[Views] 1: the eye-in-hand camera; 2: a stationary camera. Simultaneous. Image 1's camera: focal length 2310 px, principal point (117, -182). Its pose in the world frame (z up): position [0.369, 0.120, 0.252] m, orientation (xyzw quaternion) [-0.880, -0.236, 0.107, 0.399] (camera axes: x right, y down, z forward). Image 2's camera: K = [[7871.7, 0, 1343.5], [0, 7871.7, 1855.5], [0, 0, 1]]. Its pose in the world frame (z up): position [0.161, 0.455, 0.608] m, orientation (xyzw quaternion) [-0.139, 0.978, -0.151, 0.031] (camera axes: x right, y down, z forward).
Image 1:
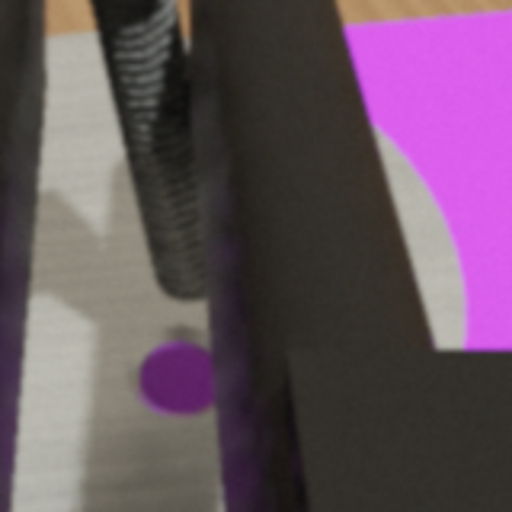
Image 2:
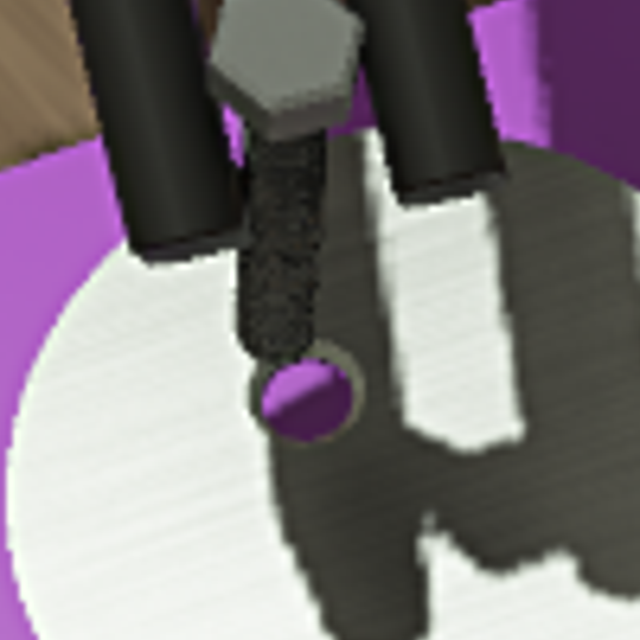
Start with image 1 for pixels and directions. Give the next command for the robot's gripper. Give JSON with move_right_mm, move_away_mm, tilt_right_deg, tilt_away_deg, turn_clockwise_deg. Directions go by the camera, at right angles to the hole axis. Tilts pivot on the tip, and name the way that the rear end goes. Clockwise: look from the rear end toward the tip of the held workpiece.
{"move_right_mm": -0.7, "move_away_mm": -0.9, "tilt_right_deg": 9, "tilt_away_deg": -2, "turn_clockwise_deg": 0}
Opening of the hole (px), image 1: (181, 370)
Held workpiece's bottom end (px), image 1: (193, 274)
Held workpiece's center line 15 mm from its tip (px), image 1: (163, 139)
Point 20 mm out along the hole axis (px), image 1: (186, 207)
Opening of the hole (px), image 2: (305, 393)
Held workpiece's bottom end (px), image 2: (275, 330)
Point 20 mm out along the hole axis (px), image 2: (264, 255)
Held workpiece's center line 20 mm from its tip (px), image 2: (281, 189)
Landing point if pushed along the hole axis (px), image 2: (298, 405)
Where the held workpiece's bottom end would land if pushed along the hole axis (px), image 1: (190, 361)
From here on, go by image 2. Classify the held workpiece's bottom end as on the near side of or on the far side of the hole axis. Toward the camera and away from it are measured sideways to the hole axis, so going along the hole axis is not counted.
Near side
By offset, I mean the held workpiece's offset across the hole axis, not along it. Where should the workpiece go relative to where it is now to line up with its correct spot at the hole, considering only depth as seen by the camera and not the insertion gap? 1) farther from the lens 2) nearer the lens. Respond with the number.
1
